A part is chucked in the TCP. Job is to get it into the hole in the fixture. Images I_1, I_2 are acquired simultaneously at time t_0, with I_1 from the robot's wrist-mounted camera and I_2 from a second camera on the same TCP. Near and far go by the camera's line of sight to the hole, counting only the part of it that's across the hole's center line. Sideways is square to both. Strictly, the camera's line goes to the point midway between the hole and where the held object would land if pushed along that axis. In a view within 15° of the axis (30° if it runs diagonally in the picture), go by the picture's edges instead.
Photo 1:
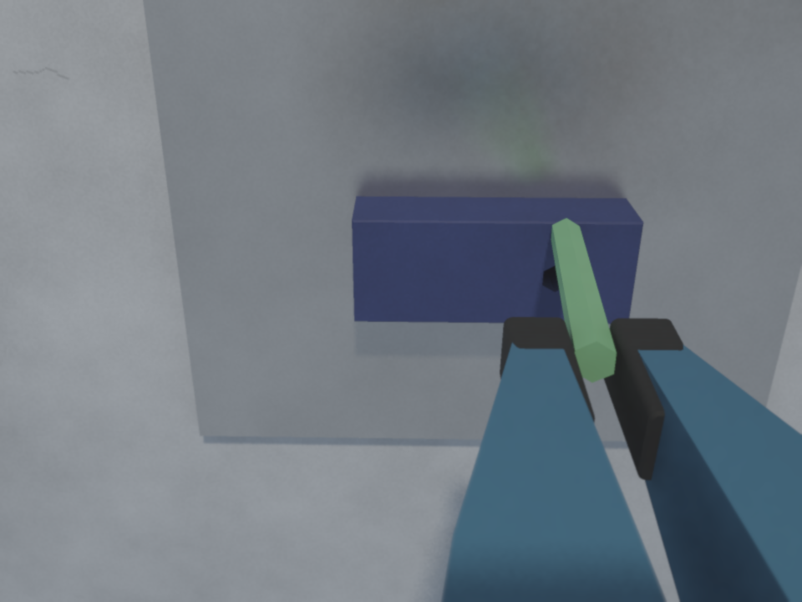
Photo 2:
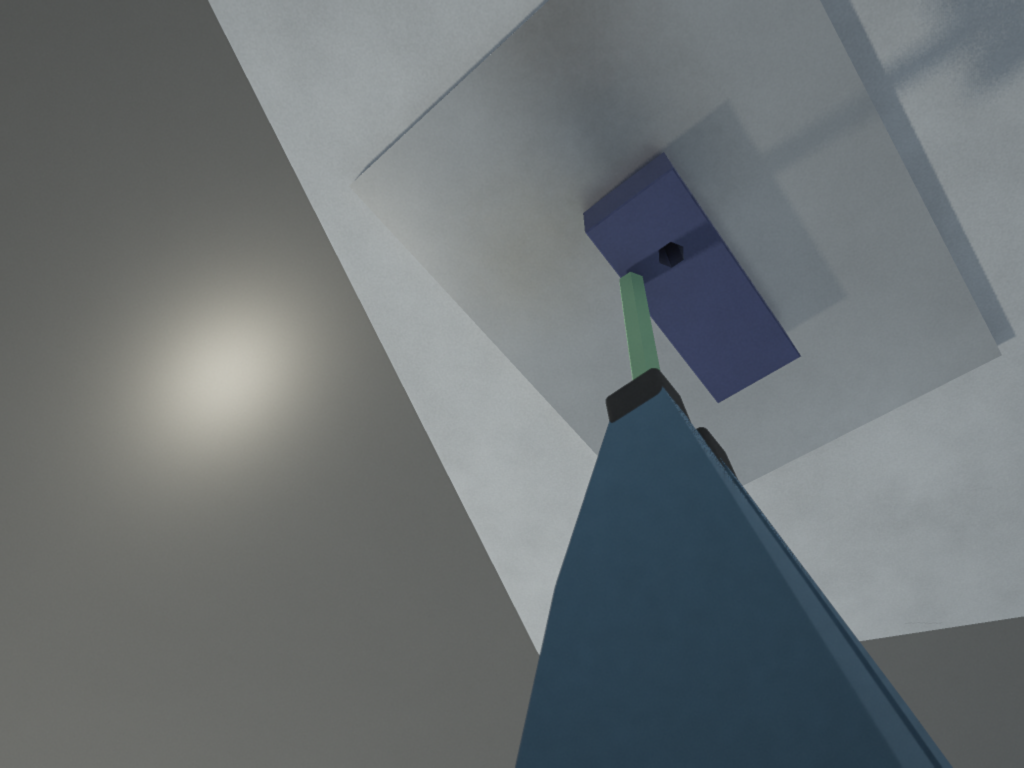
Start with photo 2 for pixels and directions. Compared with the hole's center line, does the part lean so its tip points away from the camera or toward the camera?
Toward
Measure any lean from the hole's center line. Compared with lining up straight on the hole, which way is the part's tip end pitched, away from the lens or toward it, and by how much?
Toward the lens, 8°
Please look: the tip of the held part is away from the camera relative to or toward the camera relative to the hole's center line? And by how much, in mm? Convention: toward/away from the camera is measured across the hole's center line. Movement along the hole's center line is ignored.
Away, 3.4 mm
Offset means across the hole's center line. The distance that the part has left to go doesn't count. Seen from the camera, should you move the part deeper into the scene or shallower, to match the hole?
Shallower
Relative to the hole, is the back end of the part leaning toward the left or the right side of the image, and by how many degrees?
Toward the left side, 2 degrees
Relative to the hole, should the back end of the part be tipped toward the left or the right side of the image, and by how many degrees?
Toward the right side, 2 degrees
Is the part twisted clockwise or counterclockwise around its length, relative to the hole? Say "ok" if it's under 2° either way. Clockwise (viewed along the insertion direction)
ok
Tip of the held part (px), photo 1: [565, 232]
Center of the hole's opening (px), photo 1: [556, 278]
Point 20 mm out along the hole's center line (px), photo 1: [570, 315]
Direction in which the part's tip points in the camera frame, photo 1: [0.13, -0.36, 0.92]
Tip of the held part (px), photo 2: [631, 283]
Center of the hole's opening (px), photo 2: [671, 254]
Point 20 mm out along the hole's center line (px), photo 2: [682, 283]
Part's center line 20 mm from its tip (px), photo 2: [637, 323]
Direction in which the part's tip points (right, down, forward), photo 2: [0.05, -0.64, 0.77]
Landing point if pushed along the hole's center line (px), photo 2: [630, 280]
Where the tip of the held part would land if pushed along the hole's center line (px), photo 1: [563, 229]
